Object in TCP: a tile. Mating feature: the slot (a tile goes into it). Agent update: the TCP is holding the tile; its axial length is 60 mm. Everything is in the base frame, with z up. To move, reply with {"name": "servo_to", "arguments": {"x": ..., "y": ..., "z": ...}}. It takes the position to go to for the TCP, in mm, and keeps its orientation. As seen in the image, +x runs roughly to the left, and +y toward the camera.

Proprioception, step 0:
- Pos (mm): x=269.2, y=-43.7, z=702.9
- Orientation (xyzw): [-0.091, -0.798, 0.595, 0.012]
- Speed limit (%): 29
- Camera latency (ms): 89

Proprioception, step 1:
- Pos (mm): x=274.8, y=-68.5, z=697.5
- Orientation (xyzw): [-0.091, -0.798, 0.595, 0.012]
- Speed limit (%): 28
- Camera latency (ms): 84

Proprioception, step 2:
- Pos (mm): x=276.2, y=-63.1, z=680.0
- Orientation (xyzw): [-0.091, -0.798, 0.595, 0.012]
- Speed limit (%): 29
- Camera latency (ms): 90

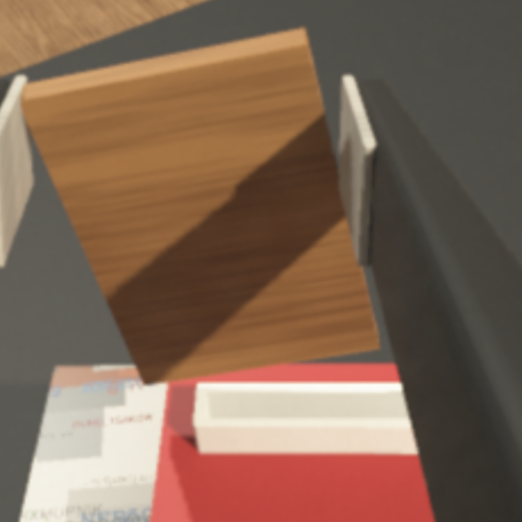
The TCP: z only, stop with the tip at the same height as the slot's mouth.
{"name": "servo_to", "arguments": {"x": 276.2, "y": -63.1, "z": 675.0}}
